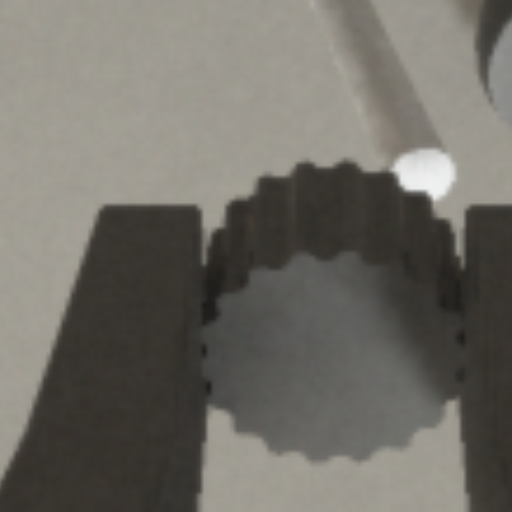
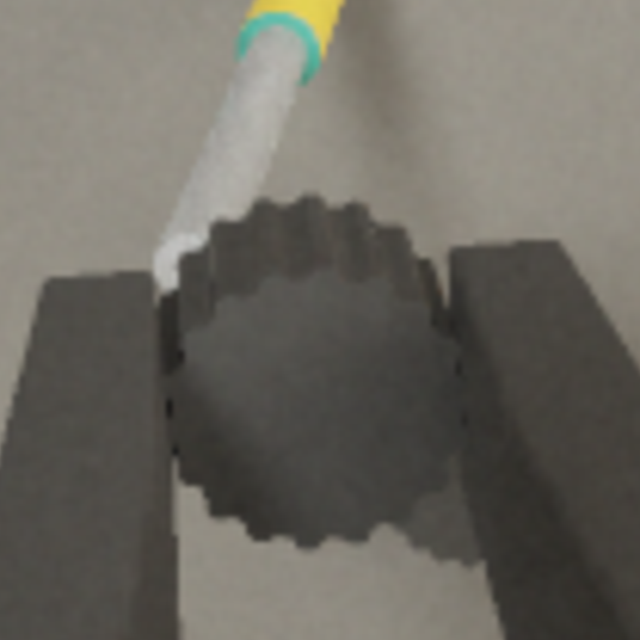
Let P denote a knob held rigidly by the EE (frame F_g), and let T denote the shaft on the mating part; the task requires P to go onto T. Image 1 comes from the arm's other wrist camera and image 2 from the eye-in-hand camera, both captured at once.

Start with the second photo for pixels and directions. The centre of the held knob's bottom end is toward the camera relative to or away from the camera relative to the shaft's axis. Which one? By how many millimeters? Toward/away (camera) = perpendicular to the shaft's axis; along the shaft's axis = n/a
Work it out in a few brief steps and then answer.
The second photo: leading end at (302, 327), shaft at (190, 268)
The first photo: leading end at (332, 265), shaft at (421, 176)
Let g be the gap along the axis, d the offset away from the second photo's camera, and s the offset to the right in the second photo
s ≈ 9.9 mm
In the second photo it looks 0.8 mm out along the axis: 0.46 g + 0.89 d - 0.05 s = 0.8
In the first photo it looks 3.9 mm out along the axis: 0.58 g - 0.59 d - 0.56 s = 3.9
Solving: g = 11.6 mm, d = -4.6 mm
So: Toward, 4.6 mm
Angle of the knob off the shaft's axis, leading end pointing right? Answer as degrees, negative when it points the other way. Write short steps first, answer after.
Leading end at (302, 327)
10 mm back along its center line: (312, 389)
If it were straight, that would be at (284, 390)
The difference has a component of 26.0 px right
At about 13.96 px/mm, that's 26.0 / 13.96 = 1.9 mm
Its tail end leans asin(1.9 / 10) = 11° that way, so its leading end points left
So: -11
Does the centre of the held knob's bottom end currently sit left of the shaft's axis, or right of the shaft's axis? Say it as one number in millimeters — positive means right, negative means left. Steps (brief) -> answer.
Leading end at (302, 327), shaft at (190, 268)
Gap along the axis ≈ 11.6 mm
Pushed straight on, it lands at (320, 262)
Its miss has a component of 121.3 px right
Scale that way ≈ 12.29 px/mm
Offset = 121.3 / 12.29 = 9.9 mm
So: 9.9
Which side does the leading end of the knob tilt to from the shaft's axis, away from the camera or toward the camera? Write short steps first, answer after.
Leading end at (302, 327)
10 mm back along its center line: (312, 389)
If it were straight, that would be at (284, 390)
The difference has a component of 9.2 px toward the camera
At about 12.23 px/mm, that's 9.2 / 12.23 = 0.8 mm
Its tail end leans asin(0.8 / 10) = 5° that way, so its leading end points away from the camera
So: Away
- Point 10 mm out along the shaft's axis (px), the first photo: (448, 235)
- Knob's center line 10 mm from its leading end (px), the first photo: (332, 335)
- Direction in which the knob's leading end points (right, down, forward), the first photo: [0.00, -0.57, 0.82]
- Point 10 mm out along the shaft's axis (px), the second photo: (168, 323)
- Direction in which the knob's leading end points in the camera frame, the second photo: [0.00, -0.28, 0.96]
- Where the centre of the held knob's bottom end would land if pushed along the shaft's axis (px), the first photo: (307, 195)
